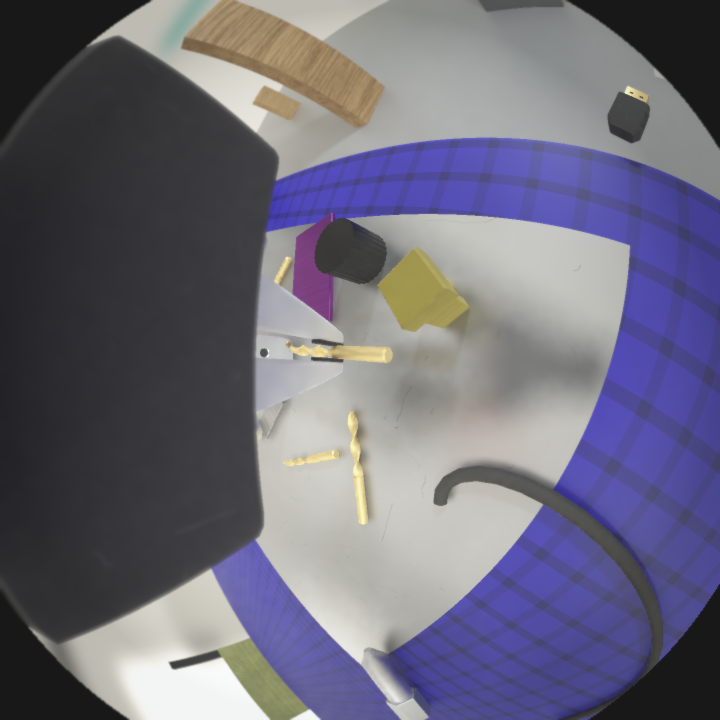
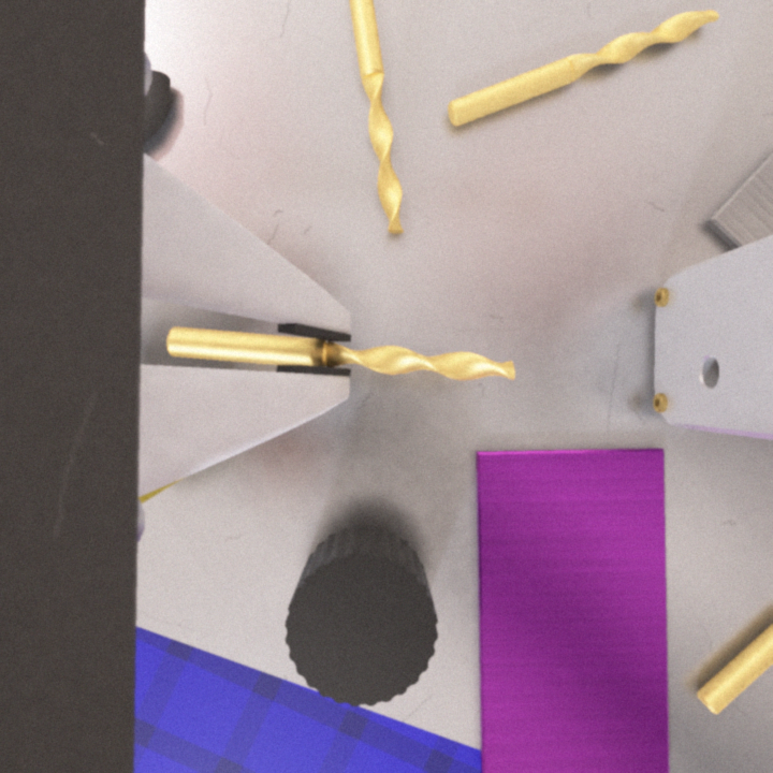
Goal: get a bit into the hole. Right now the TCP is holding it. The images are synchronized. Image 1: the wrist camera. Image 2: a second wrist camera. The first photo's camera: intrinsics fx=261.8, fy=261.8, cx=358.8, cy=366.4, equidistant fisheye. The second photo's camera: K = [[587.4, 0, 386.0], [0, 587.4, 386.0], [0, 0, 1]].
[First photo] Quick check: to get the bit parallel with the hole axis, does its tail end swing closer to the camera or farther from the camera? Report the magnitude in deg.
farther, 2 degrees

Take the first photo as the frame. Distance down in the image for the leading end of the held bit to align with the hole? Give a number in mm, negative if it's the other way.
0

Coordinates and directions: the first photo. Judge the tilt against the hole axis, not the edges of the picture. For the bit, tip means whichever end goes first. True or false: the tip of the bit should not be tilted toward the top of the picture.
True

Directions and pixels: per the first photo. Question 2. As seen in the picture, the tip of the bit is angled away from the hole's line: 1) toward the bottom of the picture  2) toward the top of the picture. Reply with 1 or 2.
2

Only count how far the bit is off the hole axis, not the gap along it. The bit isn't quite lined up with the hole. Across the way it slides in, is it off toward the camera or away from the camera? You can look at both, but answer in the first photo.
toward

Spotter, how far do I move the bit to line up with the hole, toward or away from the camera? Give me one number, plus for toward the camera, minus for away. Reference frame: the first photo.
-1 mm
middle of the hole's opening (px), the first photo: (264, 352)
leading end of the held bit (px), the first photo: (293, 349)
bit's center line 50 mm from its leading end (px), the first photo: (353, 353)
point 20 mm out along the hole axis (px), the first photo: (277, 351)
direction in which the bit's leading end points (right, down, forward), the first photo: [-0.70, -0.08, 0.71]
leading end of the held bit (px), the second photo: (512, 370)
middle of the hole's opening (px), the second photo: (709, 372)
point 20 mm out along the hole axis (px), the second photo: (612, 371)
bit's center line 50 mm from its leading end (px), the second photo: (265, 349)
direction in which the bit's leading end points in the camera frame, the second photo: [1.00, 0.08, 0.04]
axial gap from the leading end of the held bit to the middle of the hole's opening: 41 mm
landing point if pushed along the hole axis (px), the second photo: (711, 373)
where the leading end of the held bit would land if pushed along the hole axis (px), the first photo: (263, 352)

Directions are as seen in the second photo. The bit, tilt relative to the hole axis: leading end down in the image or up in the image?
down

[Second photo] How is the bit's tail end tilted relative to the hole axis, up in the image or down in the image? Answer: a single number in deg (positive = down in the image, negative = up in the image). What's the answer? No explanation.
-4

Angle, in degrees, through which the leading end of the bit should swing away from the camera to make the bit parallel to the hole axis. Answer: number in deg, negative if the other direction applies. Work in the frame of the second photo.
-1

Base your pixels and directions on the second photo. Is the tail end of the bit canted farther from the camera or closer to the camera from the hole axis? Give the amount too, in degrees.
closer, 1 degree
